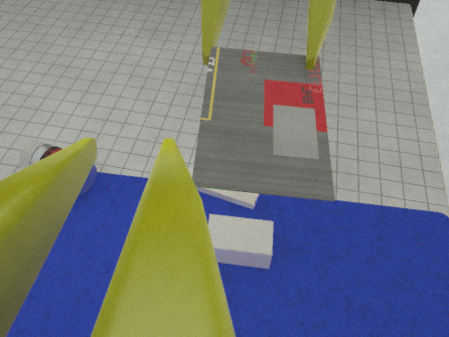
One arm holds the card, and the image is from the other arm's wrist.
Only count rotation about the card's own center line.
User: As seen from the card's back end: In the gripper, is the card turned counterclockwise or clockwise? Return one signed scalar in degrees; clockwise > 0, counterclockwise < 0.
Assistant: -7.5
